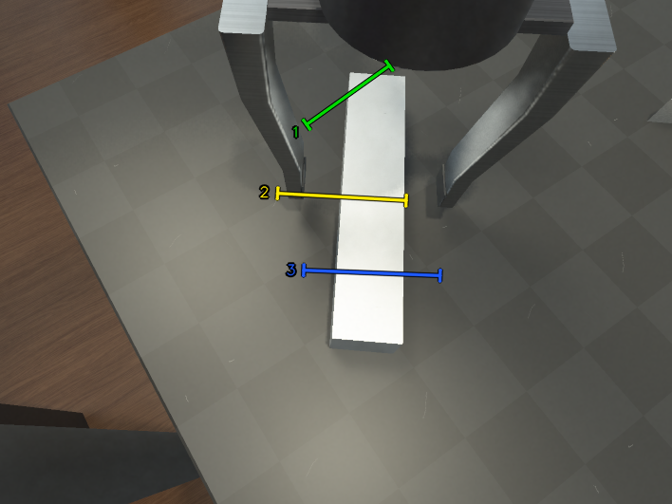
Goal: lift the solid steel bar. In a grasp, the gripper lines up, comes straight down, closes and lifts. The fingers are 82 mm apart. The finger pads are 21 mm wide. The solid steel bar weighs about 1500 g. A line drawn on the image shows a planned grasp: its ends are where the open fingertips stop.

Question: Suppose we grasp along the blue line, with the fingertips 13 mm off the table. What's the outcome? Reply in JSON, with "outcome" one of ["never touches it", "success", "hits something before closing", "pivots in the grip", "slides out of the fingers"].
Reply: {"outcome": "pivots in the grip"}
